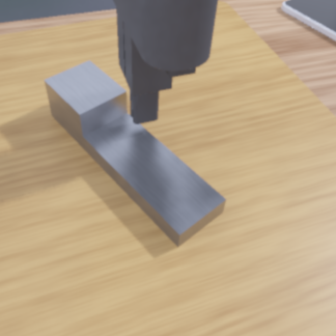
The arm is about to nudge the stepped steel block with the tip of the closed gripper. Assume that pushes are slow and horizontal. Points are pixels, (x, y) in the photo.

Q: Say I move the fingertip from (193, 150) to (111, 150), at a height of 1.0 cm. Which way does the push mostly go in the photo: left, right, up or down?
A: left

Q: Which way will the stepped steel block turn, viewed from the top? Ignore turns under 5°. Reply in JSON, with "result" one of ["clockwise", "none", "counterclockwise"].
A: {"result": "clockwise"}
